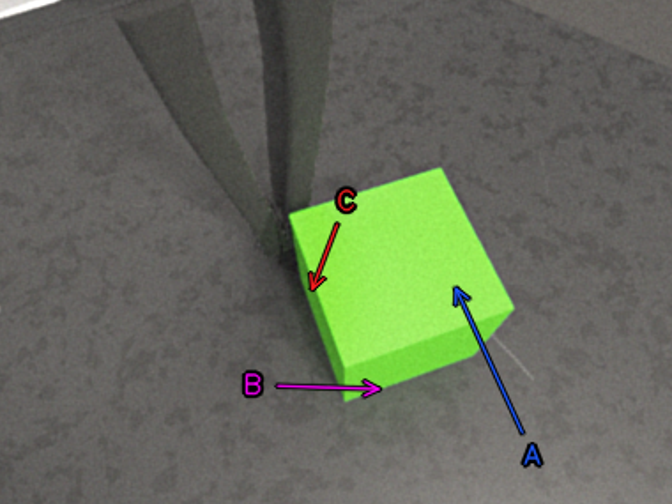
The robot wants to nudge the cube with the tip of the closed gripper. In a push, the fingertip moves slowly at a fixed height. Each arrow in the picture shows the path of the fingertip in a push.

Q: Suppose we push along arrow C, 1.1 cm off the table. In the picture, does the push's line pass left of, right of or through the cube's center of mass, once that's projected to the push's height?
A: Left of it

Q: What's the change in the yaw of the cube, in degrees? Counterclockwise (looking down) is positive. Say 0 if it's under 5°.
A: 28
